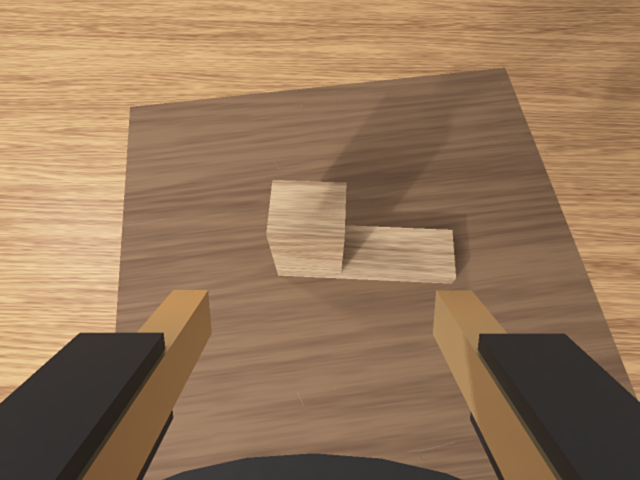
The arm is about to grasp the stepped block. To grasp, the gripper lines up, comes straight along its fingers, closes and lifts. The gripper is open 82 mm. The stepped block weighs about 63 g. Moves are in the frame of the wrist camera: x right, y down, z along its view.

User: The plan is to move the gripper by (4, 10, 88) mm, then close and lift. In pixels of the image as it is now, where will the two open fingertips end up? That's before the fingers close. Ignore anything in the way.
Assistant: (256, 302) and (399, 303)

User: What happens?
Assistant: The fingers miss it, and close on air.
